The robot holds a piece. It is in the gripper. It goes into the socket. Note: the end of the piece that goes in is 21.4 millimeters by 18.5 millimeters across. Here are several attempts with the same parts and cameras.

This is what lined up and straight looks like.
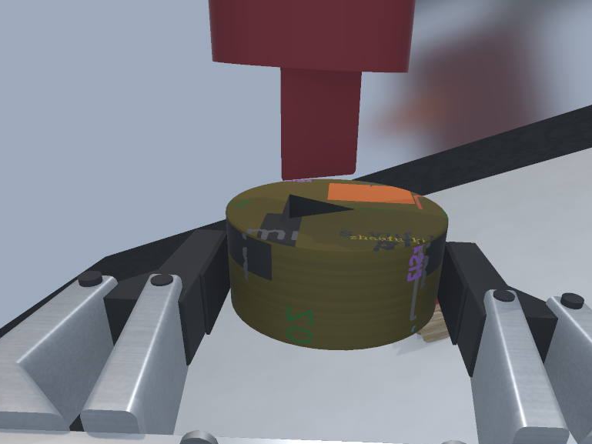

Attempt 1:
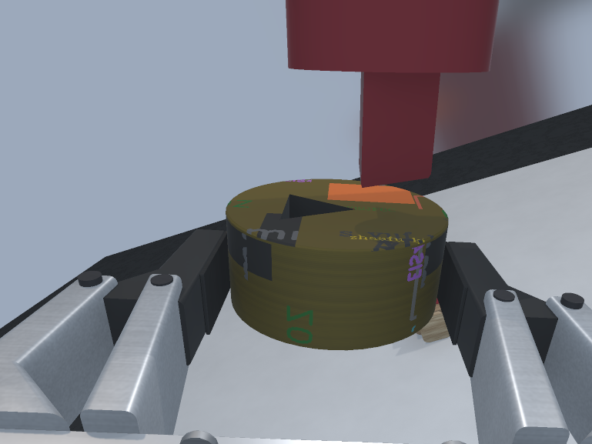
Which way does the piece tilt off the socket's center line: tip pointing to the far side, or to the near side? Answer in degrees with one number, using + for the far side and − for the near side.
0
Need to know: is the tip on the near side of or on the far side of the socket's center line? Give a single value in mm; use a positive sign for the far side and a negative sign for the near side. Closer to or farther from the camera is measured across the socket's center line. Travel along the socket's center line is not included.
-3.5
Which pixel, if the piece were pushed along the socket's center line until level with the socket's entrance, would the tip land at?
(380,215)
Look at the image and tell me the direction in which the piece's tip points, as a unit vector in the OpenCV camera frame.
[-0.01, 0.89, 0.45]
